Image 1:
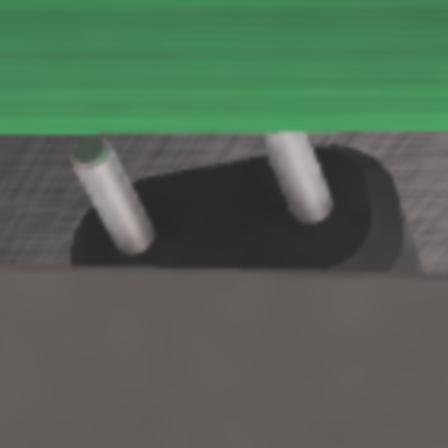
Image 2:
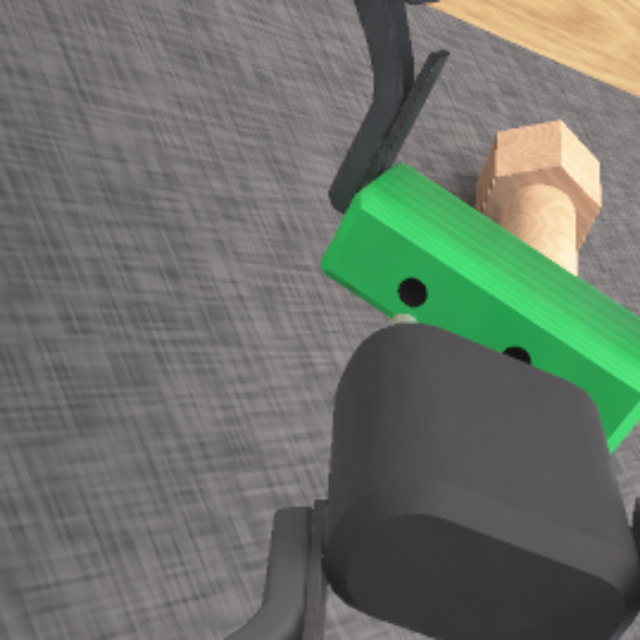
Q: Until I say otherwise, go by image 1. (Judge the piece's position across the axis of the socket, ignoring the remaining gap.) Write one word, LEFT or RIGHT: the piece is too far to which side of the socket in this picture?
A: RIGHT
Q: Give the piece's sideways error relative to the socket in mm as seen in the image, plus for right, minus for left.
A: +2 mm
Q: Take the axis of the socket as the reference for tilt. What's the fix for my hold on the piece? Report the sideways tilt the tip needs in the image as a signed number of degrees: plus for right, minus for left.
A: 20°
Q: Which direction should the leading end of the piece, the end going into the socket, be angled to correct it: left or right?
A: right
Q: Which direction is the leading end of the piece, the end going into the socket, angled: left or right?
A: left
